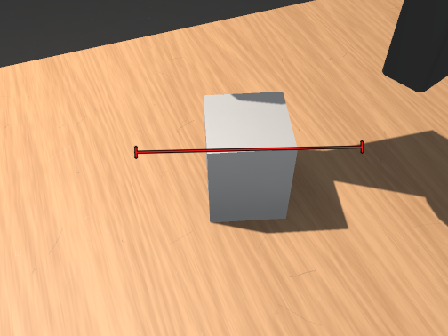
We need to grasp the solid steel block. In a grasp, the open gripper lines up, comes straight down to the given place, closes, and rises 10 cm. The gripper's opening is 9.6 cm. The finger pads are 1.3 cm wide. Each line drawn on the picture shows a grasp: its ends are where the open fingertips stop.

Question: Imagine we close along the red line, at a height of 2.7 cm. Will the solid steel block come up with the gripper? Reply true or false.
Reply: true
